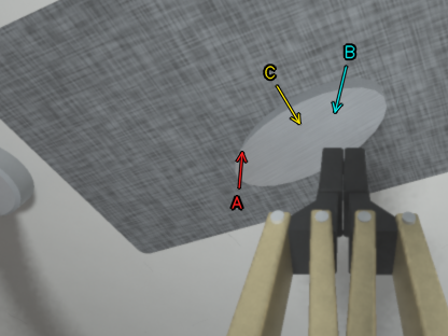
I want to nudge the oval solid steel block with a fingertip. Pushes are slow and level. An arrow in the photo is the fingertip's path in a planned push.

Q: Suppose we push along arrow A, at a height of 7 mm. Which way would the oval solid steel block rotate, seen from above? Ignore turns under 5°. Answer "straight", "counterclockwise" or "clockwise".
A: clockwise
